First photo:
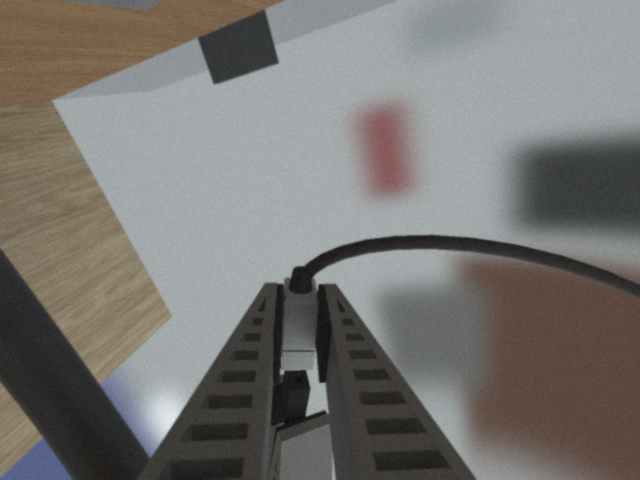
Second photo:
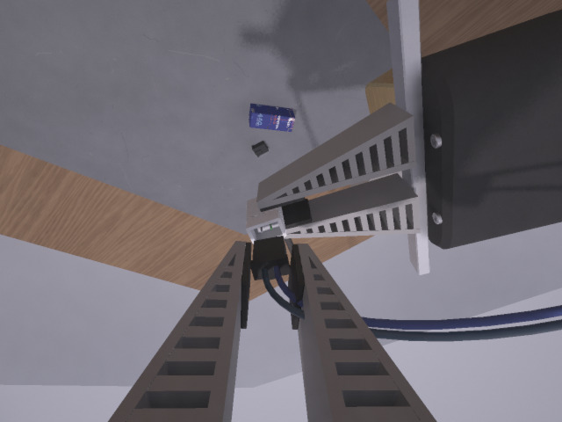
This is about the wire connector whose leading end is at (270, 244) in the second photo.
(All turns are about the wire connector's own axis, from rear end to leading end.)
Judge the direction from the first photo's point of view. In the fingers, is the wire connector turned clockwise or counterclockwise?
Clockwise

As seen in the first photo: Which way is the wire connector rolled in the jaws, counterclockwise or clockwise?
Clockwise

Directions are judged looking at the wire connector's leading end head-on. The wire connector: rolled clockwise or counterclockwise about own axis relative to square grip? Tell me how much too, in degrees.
15° clockwise

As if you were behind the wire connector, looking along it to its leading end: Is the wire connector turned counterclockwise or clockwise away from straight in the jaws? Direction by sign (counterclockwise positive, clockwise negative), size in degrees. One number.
15
